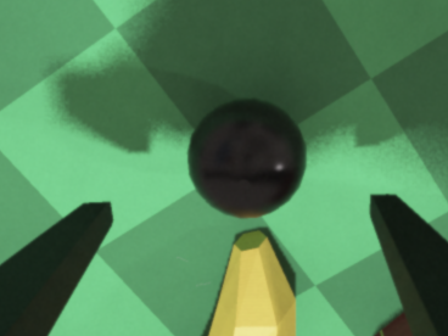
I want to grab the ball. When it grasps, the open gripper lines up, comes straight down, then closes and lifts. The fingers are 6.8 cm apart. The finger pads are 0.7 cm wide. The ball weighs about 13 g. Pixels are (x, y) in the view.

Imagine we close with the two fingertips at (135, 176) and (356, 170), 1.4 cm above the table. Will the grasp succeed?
Yes
